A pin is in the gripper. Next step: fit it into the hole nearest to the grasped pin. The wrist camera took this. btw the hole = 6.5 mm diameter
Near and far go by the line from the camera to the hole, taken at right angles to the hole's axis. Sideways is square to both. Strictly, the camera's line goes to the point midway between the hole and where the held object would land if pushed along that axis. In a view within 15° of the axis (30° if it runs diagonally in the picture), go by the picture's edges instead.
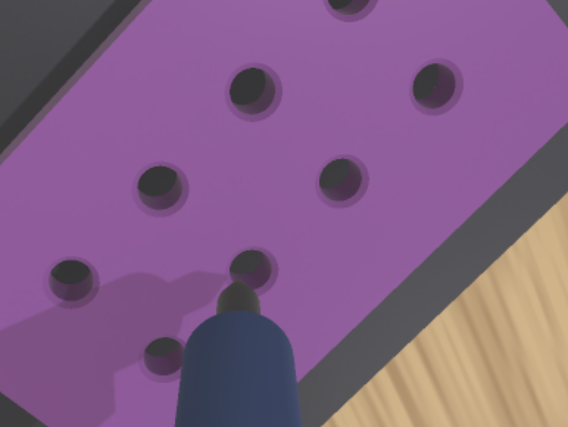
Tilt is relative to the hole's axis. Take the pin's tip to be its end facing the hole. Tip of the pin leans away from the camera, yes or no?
Yes

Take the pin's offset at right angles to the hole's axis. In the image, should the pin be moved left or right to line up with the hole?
Right

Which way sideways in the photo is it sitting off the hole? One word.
left

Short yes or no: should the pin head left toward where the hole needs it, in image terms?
No

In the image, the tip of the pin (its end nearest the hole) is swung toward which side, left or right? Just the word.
right

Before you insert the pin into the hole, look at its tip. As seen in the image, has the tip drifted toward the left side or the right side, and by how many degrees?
The right side, 8.9 degrees

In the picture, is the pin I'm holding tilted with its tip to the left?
No

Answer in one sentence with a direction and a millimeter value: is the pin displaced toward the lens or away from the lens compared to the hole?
It is displaced 1.5 mm toward the lens.

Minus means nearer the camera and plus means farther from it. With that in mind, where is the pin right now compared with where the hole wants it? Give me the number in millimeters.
-1.5 mm
